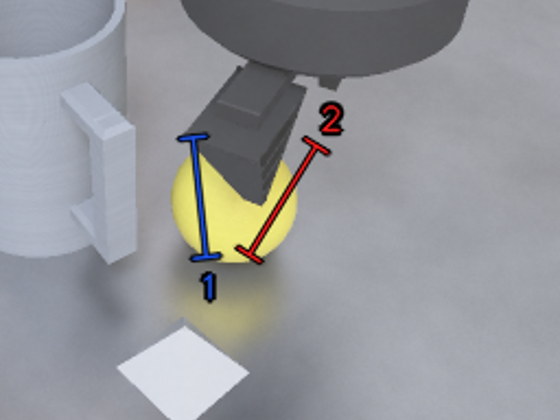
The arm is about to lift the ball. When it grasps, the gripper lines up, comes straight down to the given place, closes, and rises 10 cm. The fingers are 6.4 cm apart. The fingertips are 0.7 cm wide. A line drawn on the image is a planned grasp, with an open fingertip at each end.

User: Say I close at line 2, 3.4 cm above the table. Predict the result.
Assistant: It slips out as the fingers close.
